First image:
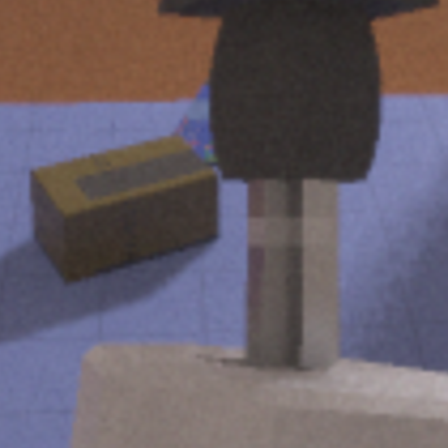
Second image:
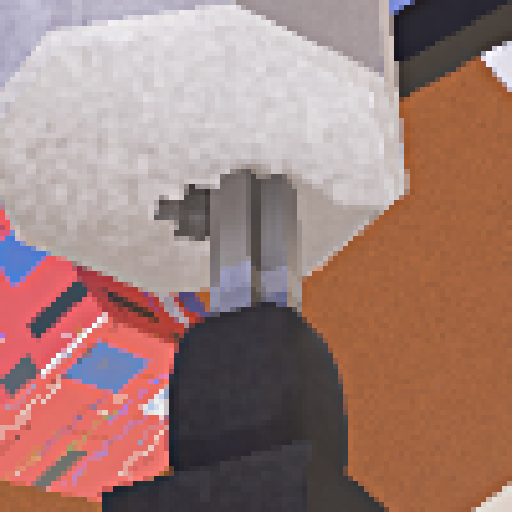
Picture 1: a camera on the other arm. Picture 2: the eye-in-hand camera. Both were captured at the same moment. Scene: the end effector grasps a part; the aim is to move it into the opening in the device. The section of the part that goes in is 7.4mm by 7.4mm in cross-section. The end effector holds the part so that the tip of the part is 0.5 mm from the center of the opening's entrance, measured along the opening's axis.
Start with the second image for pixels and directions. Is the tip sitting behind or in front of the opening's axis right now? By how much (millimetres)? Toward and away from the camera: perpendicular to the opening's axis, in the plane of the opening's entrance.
4.1 mm in front

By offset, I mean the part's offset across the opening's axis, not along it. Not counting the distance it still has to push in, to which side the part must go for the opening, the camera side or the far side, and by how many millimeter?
To the far side, 4.1 mm.

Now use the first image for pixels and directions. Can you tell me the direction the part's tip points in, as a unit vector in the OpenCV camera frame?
[-0.01, 0.97, -0.24]

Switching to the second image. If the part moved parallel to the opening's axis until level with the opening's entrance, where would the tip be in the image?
[253, 186]

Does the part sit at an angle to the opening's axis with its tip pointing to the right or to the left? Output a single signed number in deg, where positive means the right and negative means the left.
-1

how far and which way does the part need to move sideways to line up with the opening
5.1 mm left

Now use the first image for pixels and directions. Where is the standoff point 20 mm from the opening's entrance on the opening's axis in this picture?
[267, 129]

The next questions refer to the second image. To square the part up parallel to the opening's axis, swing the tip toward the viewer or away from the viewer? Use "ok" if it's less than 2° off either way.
away

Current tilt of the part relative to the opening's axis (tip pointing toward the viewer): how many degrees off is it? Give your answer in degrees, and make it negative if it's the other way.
6

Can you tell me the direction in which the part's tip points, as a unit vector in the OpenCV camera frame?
[-0.02, -0.75, 0.66]

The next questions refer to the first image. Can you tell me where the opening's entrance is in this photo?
[242, 362]

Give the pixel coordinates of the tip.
[292, 366]

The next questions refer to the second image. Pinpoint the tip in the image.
[253, 190]

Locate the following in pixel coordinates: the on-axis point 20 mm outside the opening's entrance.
[191, 403]

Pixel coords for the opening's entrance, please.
[197, 213]

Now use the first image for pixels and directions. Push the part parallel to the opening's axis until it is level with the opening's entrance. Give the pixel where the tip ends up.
[291, 372]

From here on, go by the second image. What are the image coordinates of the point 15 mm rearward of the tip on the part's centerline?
[256, 339]

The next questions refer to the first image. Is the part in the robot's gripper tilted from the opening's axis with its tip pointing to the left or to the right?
right

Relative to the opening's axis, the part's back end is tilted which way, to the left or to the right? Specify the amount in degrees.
6° left
